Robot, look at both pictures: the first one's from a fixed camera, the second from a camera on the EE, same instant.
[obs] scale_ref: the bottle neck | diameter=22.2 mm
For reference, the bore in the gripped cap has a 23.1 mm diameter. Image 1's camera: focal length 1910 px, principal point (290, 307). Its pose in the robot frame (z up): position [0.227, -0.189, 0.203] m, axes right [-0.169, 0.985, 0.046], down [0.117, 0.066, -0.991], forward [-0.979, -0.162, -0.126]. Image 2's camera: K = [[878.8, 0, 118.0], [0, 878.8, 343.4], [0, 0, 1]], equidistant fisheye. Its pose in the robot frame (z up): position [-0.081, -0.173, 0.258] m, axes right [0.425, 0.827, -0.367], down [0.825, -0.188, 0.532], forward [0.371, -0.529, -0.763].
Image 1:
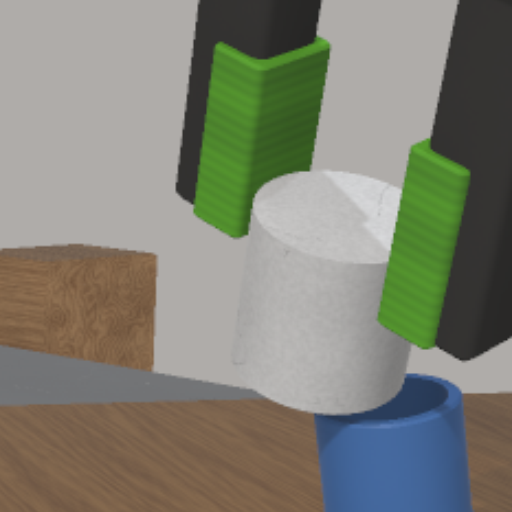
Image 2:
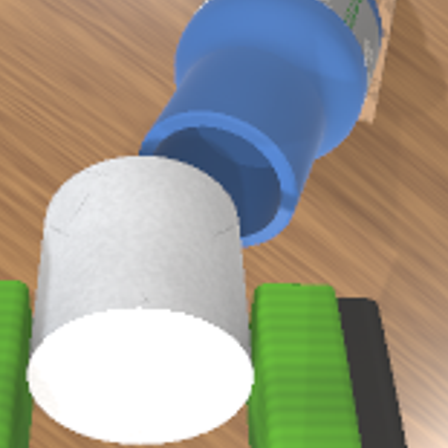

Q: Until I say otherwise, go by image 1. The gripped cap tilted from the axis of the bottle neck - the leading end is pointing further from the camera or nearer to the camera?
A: further
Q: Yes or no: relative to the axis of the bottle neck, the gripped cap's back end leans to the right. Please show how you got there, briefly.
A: Leading end at (317, 364)
20 mm back along its center line: (338, 248)
If it were straight, that would be at (303, 234)
The difference has a component of 33.4 px to the right
At about 6.98 px/mm, that's 33.4 / 6.98 = 4.8 mm
Its back end leans asin(4.8 / 20) = 14° that way, so its leading end points to the left
Final answer: yes
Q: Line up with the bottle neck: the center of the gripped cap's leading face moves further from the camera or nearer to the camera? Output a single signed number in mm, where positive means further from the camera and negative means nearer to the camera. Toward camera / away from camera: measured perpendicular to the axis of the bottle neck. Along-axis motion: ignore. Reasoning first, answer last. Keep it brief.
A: Image 1: leading end at (317, 364), bottle neck at (387, 398)
Image 2: leading end at (141, 230), bottle neck at (214, 184)
Let g be the gap along the axis, d the offset away from image 1's camera, and s the offset to the right in image 1
s ≈ -9.7 mm
In image 1 it looks 6.0 mm out along the axis: 0.94 g + 0.35 d + 0.01 s = 6.0
In image 2 it looks -5.9 mm across the axis (right is positive): -0.86 d + 0.52 s = -5.9
Solving: g = 6.1 mm, d = 1.0 mm
Final answer: -1.0
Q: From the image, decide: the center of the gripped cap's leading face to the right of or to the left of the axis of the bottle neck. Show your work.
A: Leading end at (317, 364), bottle neck at (387, 398)
Gap along the axis ≈ 6.1 mm
Pushed straight on, it lands at (321, 402)
Its miss has a component of 65.4 px to the left
Scale that way ≈ 6.75 px/mm
Offset = 65.4 / 6.75 = 9.7 mm
Final answer: left
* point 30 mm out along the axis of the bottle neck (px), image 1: (368, 202)
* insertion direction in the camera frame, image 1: [0.11, 0.95, 0.30]
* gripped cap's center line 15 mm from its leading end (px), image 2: (140, 314)
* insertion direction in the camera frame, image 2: [0.37, -0.70, 0.61]
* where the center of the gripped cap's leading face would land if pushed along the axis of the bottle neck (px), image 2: (157, 203)
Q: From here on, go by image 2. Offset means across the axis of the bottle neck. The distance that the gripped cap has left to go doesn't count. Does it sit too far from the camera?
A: Yes.
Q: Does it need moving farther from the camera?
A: No.
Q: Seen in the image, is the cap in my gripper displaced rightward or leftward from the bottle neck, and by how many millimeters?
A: Leftward, 5.6 mm
